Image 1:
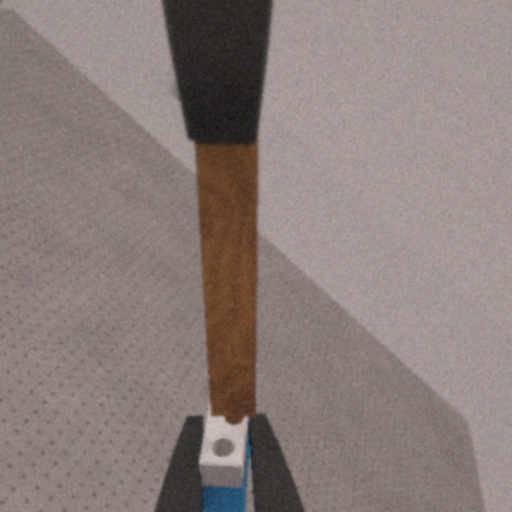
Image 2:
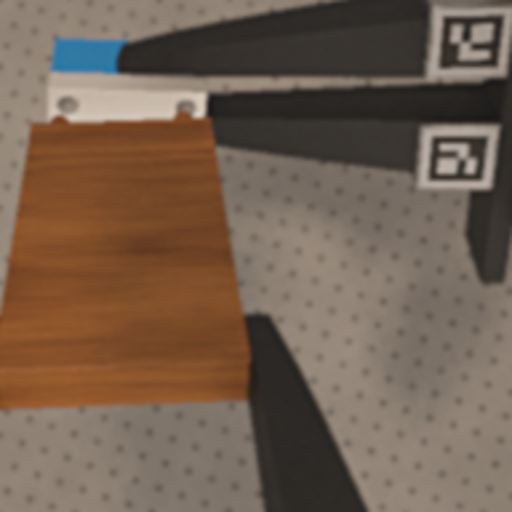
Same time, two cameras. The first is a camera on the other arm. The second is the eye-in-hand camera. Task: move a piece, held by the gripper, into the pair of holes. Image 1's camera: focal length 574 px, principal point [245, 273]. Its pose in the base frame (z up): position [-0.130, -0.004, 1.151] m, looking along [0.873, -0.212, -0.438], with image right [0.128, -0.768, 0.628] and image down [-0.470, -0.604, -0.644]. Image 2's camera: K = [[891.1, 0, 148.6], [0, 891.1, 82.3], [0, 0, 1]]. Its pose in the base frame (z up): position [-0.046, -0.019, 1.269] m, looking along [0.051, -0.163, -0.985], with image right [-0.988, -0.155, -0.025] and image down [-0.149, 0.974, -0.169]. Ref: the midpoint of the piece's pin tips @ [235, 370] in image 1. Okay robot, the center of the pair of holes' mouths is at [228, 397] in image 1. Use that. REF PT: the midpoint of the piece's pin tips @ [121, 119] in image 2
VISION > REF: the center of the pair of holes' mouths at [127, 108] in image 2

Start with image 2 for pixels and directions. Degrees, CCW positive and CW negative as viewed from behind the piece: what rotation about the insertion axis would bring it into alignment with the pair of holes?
-4.2°

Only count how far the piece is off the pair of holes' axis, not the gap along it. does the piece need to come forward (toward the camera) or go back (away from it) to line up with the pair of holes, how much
back, 1.6 mm

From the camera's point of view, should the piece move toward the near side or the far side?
Toward the far side.

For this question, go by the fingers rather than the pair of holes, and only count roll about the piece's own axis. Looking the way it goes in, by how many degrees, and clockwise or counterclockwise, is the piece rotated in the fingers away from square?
It's rotated 2.0° counterclockwise away from square.

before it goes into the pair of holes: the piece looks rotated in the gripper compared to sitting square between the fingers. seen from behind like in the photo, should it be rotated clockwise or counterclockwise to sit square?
clockwise

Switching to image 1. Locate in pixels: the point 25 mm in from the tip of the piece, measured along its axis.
[233, 278]

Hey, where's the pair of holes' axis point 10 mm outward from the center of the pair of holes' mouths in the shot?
[227, 365]

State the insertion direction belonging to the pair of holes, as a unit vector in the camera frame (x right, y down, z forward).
[0.01, 0.80, 0.60]

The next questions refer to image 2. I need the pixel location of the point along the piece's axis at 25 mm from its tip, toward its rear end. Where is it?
[121, 189]

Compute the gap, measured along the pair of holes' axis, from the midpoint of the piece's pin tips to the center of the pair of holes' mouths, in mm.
7.1

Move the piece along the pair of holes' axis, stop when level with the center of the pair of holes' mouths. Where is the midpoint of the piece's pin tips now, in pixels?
[121, 102]

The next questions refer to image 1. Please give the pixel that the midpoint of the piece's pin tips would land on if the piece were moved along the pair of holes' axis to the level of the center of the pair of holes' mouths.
[236, 392]

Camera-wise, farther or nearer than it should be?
Farther
